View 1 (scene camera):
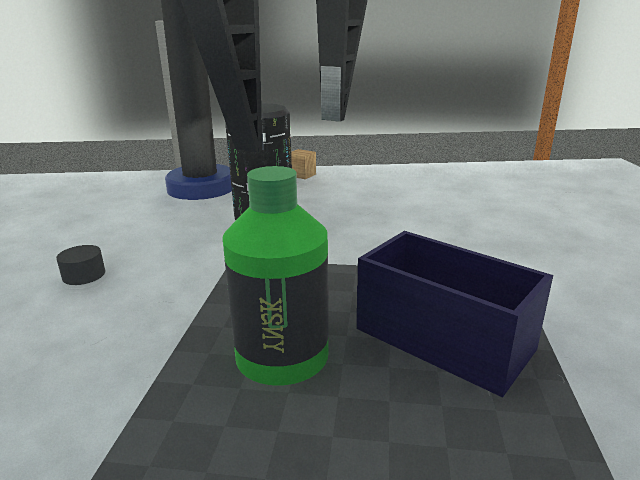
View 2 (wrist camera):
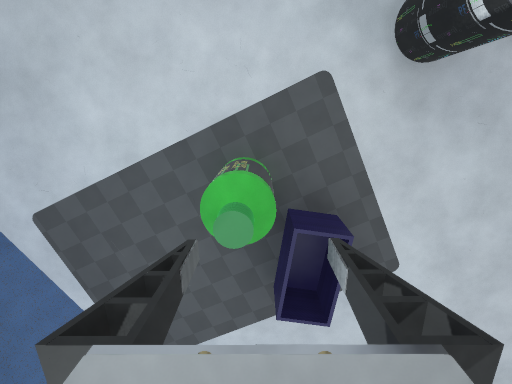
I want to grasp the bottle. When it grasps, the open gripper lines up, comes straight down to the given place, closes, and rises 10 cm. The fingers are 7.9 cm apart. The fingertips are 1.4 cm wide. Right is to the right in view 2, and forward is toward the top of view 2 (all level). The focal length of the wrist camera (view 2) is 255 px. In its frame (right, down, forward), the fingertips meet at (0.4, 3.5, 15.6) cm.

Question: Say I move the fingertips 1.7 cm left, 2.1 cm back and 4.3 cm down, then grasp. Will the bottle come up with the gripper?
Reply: No

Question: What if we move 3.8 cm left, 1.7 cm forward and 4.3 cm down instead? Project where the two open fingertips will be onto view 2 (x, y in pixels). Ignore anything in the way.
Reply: (161, 201) and (265, 199)

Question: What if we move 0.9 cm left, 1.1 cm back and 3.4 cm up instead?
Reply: (165, 301) and (324, 301)

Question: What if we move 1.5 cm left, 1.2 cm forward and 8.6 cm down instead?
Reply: (202, 192) and (288, 190)

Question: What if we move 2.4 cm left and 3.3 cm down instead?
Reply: (177, 227) and (284, 226)

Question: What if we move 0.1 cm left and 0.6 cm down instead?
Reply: (199, 244) and (323, 243)

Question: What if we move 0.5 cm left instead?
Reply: (191, 249) and (320, 248)

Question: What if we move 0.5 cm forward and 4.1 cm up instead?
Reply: (176, 282) and (351, 281)

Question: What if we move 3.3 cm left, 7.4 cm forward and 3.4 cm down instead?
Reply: (153, 123) and (273, 121)
